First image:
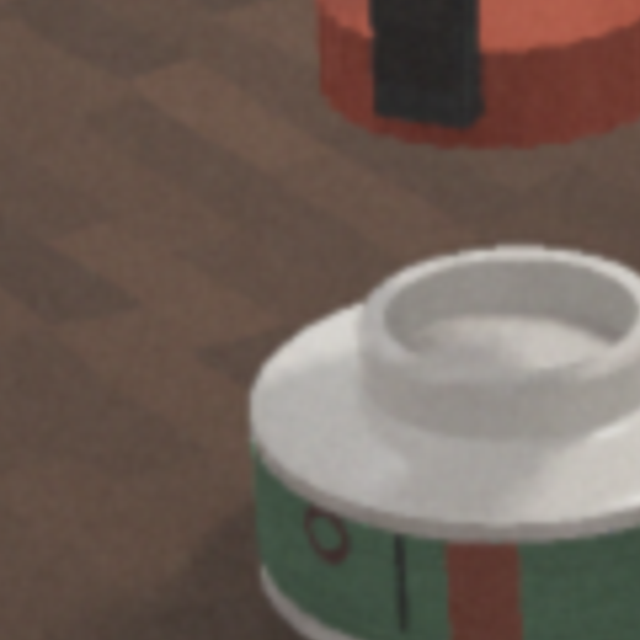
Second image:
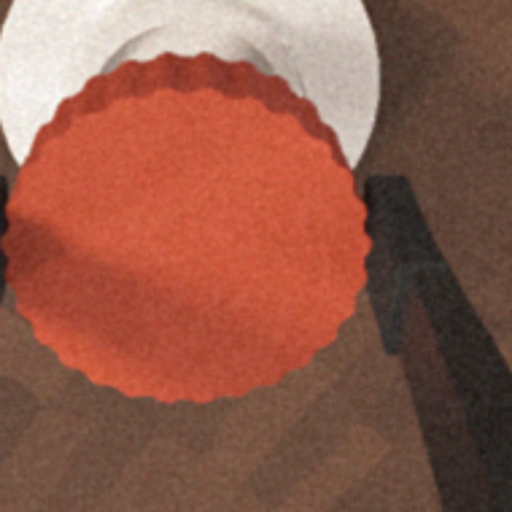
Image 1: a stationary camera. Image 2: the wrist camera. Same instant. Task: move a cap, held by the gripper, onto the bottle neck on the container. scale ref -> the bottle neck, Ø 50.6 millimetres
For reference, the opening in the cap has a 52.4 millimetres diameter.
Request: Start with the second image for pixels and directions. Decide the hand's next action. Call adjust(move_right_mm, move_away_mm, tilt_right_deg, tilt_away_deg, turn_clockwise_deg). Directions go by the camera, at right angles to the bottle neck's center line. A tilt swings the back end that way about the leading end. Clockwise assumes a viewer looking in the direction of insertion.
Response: adjust(0.1, -0.1, 0, 0, 0)
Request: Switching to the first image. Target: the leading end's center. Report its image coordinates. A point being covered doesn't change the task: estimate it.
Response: (500, 77)
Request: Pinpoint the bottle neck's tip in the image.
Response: (511, 312)
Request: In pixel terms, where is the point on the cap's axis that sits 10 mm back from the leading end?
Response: (497, 18)
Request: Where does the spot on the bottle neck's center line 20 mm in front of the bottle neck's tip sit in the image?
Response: (505, 198)
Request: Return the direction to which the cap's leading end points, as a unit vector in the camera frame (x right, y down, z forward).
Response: [0.06, 0.97, 0.24]
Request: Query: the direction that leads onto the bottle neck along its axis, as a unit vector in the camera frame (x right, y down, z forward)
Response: [0.06, 0.97, 0.24]
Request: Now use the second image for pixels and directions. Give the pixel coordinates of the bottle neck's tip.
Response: (187, 116)
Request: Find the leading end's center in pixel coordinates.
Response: (185, 211)
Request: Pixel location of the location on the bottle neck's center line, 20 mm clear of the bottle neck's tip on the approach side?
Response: (187, 158)
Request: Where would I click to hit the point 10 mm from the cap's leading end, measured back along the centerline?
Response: (185, 241)
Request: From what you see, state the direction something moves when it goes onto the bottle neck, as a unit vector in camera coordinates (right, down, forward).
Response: [0.00, -0.51, 0.86]
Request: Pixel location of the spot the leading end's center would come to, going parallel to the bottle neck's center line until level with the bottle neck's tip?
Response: (186, 117)
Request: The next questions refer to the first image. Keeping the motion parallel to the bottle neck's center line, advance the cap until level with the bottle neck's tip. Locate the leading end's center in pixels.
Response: (511, 312)
